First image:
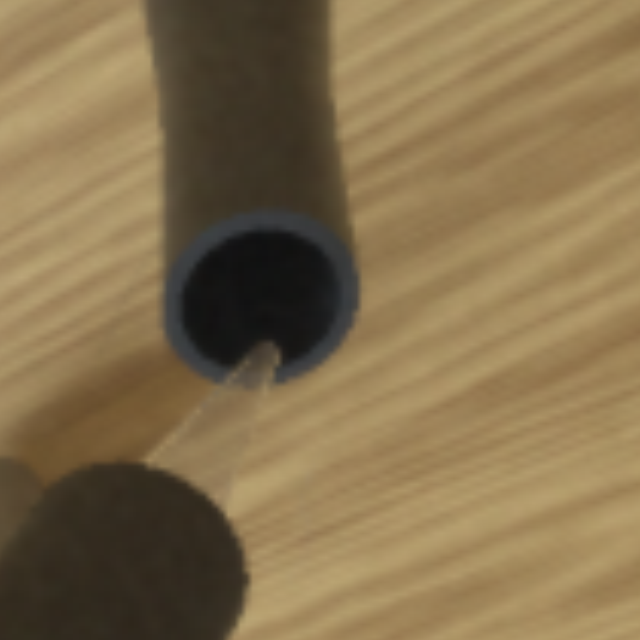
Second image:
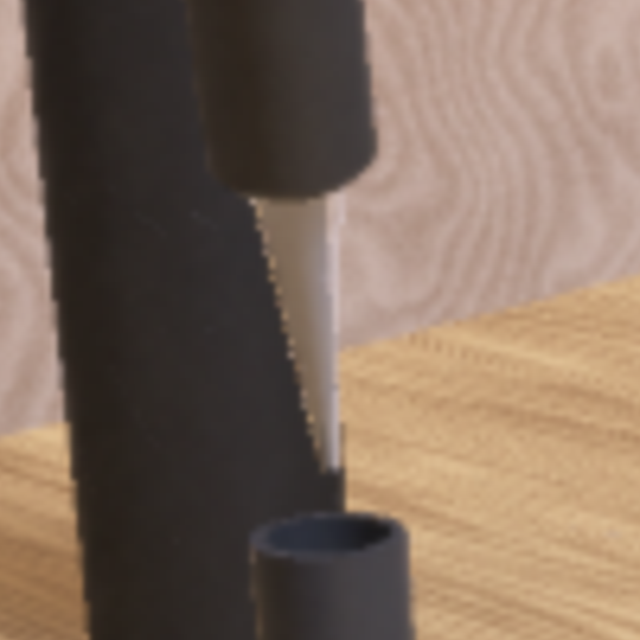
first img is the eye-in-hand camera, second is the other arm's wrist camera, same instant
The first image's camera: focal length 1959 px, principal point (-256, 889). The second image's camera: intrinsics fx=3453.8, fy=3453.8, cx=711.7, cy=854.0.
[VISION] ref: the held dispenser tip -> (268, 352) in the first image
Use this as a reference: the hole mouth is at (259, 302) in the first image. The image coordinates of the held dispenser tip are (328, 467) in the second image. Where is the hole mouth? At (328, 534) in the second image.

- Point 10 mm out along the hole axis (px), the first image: (264, 374)
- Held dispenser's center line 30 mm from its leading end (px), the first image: (137, 560)
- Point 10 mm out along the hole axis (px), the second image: (320, 425)
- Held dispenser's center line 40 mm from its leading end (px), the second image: (280, 55)
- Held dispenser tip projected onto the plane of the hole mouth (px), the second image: (333, 532)
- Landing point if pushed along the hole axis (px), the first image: (265, 309)

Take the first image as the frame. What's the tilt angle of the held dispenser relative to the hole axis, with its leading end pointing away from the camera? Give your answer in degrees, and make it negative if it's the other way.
7.4

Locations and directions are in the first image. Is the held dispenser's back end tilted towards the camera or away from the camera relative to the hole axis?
Towards

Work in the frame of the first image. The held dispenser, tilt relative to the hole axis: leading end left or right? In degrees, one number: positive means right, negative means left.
16.5

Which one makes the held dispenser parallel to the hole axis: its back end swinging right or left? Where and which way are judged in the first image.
Right

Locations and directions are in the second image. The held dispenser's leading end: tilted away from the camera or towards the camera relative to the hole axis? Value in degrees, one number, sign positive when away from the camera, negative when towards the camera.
18.0

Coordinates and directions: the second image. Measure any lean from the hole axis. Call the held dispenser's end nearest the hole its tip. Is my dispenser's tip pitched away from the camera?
Yes.
